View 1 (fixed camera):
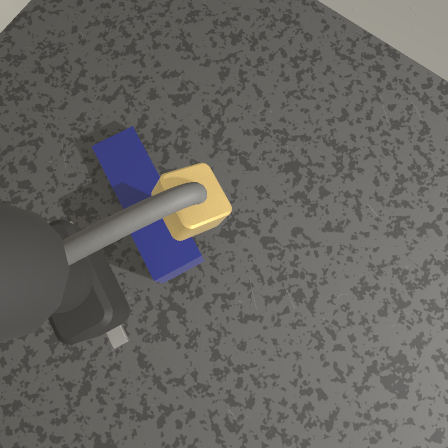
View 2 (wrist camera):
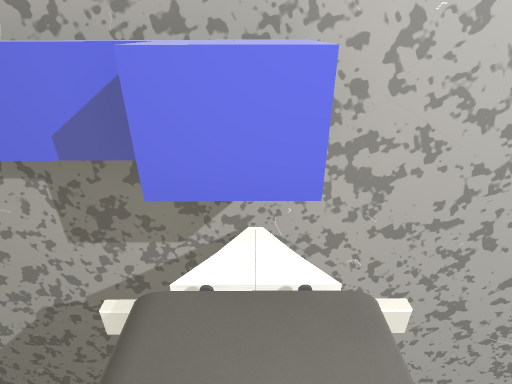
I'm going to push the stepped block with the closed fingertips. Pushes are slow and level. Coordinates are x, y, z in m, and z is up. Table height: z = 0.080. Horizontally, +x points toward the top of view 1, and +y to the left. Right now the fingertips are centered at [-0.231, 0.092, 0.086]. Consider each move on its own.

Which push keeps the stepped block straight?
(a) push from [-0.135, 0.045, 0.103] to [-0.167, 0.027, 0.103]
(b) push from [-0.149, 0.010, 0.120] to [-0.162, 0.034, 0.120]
(b)

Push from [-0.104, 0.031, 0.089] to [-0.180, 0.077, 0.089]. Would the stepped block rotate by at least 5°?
Yes

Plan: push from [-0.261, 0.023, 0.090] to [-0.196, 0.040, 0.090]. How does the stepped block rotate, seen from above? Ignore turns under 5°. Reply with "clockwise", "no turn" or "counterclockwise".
no turn

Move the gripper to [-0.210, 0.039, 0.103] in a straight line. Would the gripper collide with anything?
Yes.

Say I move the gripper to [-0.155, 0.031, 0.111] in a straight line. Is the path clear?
No.

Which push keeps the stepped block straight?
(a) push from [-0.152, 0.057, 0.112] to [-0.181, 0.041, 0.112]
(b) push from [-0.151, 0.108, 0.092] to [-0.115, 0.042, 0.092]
(a)

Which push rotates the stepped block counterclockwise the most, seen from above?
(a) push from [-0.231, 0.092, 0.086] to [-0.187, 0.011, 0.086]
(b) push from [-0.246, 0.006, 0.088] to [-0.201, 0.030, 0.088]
(a)
